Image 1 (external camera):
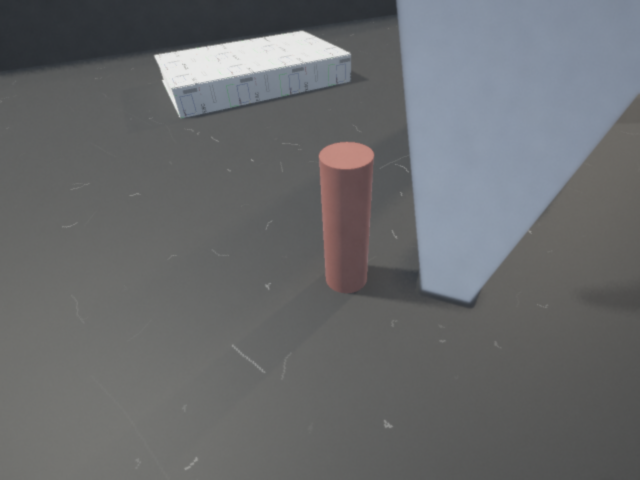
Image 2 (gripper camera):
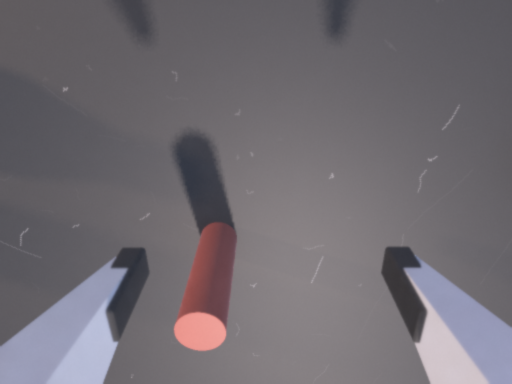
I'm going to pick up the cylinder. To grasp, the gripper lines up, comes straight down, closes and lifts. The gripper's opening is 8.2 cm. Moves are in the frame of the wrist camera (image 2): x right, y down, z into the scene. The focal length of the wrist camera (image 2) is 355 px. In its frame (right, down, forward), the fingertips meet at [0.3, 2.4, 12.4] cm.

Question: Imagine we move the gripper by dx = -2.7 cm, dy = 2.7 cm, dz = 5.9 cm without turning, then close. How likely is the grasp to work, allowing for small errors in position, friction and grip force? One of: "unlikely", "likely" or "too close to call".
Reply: likely
